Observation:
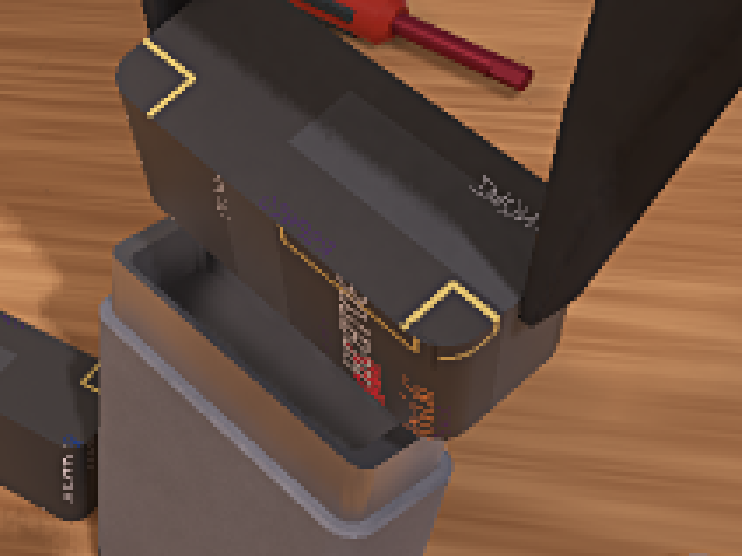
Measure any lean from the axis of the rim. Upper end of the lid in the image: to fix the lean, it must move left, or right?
right
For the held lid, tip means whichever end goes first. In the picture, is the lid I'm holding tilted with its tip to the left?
No
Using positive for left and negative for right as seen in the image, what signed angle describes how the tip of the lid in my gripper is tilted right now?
-8°
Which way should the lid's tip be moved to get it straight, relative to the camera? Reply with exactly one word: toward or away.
toward
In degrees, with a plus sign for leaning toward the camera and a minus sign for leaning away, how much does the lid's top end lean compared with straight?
+18°
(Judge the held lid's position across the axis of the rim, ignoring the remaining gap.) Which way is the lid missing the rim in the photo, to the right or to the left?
It's missing it to the right.
